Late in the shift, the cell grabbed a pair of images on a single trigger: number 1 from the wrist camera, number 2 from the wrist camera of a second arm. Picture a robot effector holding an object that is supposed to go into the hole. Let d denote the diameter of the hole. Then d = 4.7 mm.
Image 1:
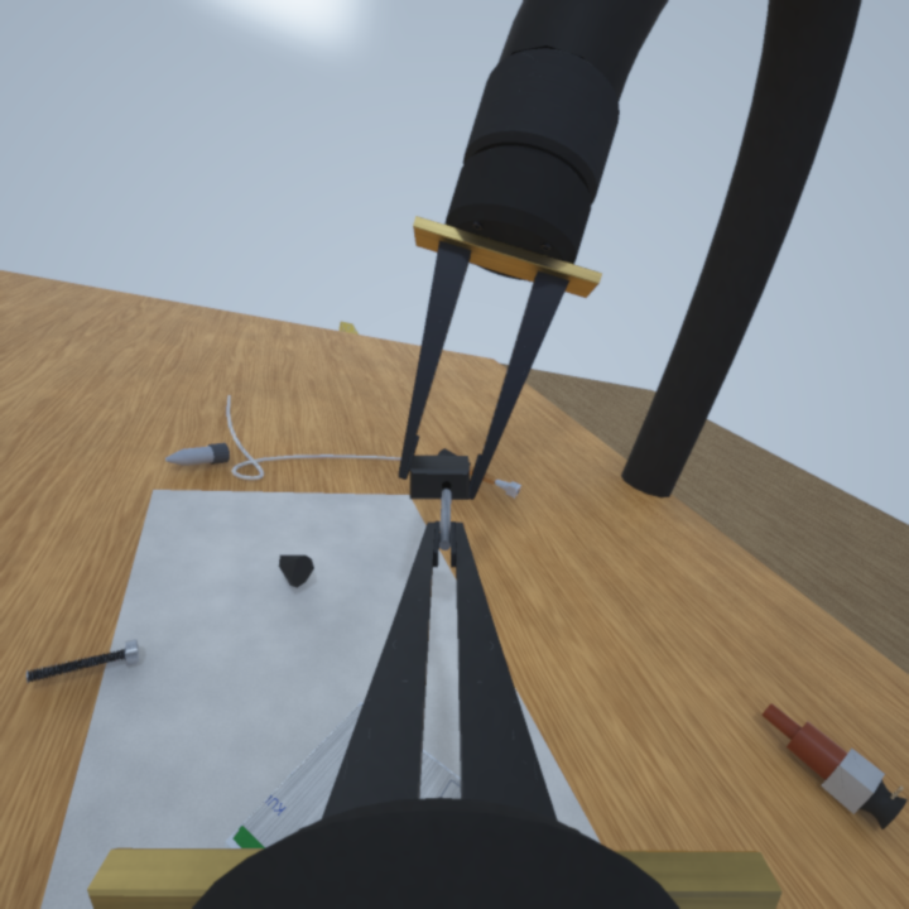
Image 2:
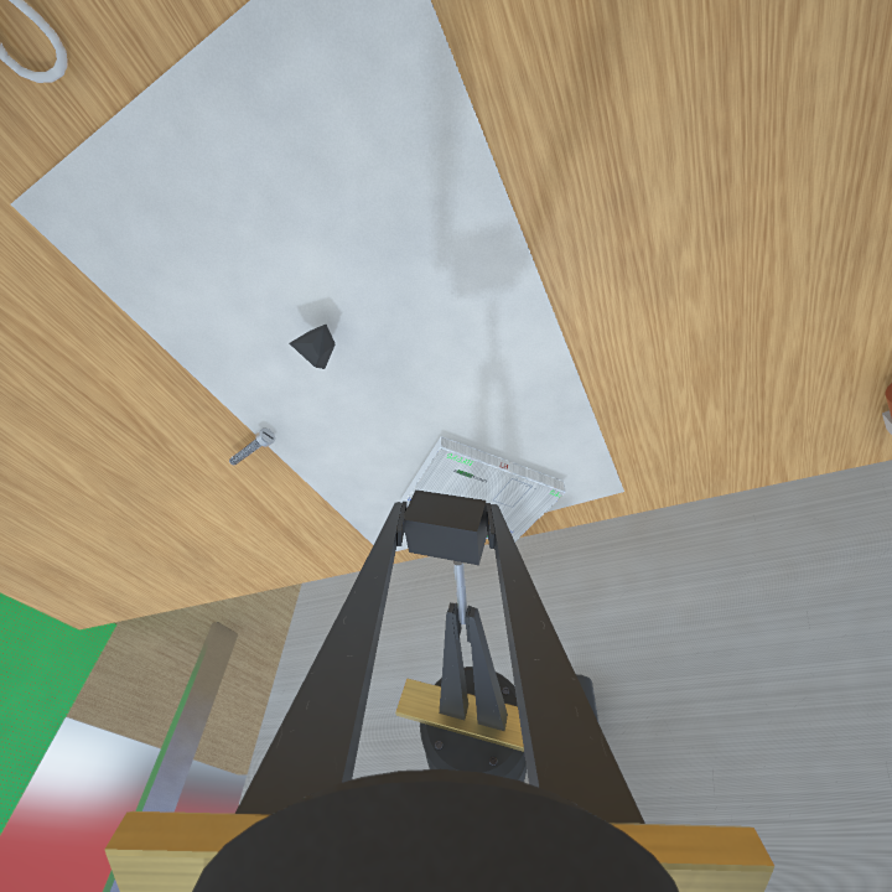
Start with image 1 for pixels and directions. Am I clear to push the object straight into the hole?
Yes. It's lined up and straight, so guide it straight in.
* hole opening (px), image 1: (446, 485)
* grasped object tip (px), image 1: (446, 493)
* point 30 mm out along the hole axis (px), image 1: (446, 513)
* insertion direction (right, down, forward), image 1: [-0.01, -0.33, 0.94]
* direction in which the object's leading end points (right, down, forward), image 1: [0.00, -0.33, 0.94]
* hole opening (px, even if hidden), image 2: (456, 547)
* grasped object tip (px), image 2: (458, 561)
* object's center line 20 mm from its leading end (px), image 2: (460, 588)
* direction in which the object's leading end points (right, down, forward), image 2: [-0.07, -0.76, -0.64]
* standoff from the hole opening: 9.2 mm
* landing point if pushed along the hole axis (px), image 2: (456, 547)
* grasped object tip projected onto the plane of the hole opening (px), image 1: (446, 485)
